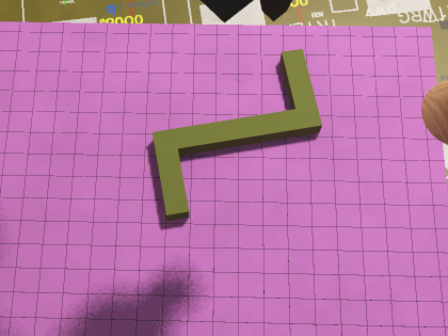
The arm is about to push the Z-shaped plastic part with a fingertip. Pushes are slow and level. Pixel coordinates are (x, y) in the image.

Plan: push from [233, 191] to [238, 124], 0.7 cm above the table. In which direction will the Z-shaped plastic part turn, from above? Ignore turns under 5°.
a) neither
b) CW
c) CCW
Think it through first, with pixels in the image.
In the image, it goes mostly up.
The center of mass is at [236, 132].
The push's line passes through the center of mass.
Pushing up, through the center of mass, slides it with almost no turn.
Answer: a
